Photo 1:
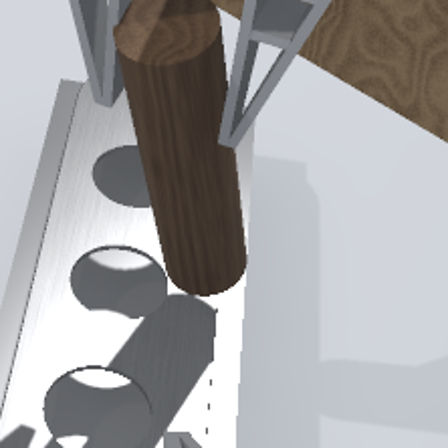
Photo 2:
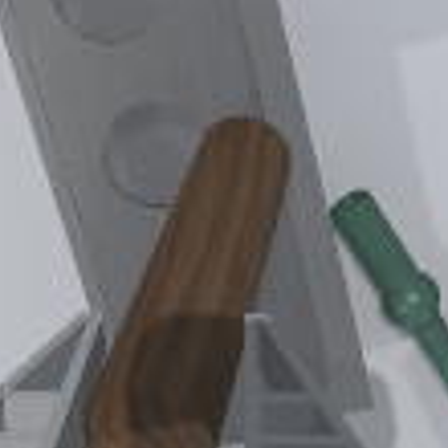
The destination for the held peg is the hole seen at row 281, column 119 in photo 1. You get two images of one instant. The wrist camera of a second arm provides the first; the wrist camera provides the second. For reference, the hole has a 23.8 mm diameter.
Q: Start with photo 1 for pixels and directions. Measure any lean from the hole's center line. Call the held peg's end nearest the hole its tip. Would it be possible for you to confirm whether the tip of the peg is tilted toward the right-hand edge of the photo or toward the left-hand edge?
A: It is tilted toward the right-hand edge.
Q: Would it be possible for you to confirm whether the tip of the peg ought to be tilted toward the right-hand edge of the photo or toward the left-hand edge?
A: It ought to be tilted toward the left-hand edge.
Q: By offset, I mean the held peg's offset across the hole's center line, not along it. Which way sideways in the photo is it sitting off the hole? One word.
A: right
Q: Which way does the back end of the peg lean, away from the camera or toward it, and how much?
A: Toward the camera, 10 degrees.
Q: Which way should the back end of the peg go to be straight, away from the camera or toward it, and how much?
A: Away from the camera, 10 degrees.
